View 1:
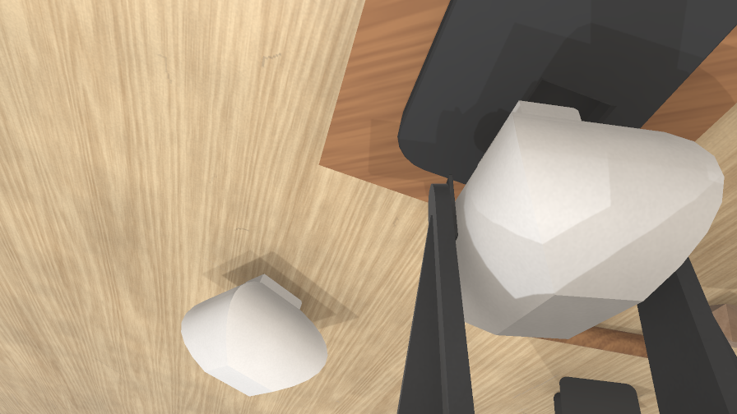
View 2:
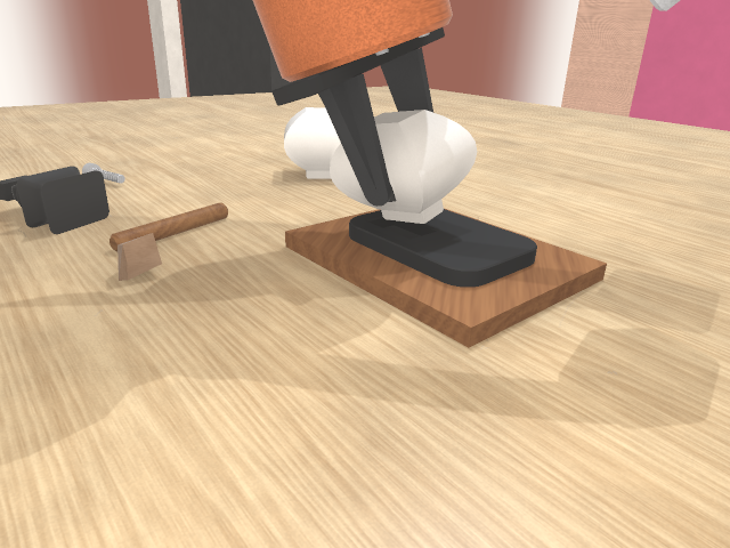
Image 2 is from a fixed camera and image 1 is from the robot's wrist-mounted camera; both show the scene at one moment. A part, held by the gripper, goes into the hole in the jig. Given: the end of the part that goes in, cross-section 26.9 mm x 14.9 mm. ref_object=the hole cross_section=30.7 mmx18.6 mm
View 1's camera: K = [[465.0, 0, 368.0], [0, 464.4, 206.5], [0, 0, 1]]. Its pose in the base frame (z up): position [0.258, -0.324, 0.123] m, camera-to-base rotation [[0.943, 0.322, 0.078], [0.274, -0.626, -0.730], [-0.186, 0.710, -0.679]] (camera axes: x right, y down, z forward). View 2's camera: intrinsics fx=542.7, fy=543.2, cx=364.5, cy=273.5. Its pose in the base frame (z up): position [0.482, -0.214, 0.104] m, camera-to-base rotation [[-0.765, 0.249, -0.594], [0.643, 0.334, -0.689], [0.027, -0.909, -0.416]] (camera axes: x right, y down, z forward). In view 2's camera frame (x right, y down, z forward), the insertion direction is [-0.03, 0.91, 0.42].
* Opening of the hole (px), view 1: (542, 140)
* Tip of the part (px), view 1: (522, 138)
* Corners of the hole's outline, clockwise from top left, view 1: (542, 81), (611, 107), (543, 188), (484, 168)
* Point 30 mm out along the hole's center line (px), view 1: (551, 221)
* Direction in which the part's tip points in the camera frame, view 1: [0.00, -0.85, 0.52]
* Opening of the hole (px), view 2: (401, 225)
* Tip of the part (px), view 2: (413, 215)
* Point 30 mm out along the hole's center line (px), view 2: (405, 163)
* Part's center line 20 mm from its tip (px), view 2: (404, 176)
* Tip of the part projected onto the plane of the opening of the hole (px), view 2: (412, 223)
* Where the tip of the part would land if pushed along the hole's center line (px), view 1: (521, 129)

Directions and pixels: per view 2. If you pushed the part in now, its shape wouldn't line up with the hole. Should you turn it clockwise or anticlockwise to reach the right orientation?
Turn it clockwise.

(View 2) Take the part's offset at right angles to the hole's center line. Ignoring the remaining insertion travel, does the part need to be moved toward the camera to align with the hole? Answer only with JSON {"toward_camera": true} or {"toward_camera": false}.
{"toward_camera": true}

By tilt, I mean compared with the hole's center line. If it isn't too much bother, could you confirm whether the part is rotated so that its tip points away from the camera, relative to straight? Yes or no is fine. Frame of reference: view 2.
Yes

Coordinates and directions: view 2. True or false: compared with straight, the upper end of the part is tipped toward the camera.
True

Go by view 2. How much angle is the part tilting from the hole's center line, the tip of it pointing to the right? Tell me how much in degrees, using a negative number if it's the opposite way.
16

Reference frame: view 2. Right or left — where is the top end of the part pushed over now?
It is pushed over to the left.

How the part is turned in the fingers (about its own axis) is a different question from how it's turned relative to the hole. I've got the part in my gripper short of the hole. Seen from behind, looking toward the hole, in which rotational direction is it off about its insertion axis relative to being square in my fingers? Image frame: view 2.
Clockwise

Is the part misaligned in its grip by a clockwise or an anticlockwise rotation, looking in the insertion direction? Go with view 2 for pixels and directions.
Clockwise
